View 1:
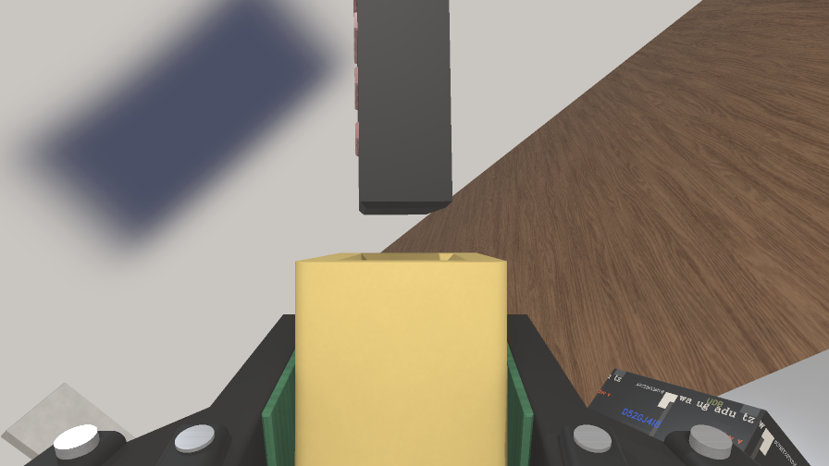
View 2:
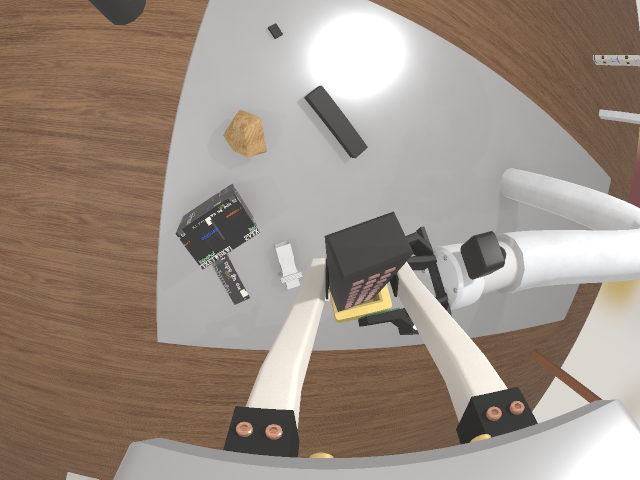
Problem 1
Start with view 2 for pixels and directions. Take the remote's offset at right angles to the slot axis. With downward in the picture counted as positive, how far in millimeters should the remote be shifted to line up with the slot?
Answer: -3.2 mm

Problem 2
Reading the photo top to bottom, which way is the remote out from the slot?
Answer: Toward the bottom

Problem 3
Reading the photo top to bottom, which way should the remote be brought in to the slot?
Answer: Toward the top

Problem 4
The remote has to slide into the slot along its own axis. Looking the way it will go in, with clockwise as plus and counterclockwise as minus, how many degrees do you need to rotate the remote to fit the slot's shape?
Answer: +8°

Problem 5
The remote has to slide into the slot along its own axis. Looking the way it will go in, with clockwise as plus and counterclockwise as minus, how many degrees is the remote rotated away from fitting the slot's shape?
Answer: -8°

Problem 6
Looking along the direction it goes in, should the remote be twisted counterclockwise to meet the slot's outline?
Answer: No.

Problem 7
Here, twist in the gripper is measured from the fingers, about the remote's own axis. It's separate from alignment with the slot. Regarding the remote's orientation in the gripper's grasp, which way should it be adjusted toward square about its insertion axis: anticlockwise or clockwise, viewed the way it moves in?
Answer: Clockwise

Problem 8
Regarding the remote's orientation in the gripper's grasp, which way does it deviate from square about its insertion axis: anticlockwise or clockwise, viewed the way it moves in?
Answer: Anticlockwise

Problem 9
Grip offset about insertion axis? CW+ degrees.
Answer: -19°

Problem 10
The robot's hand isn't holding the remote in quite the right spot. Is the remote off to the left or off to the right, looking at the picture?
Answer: It's off to the left.

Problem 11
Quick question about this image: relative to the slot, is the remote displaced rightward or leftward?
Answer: It's displaced leftward.

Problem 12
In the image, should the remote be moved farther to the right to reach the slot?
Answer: Yes
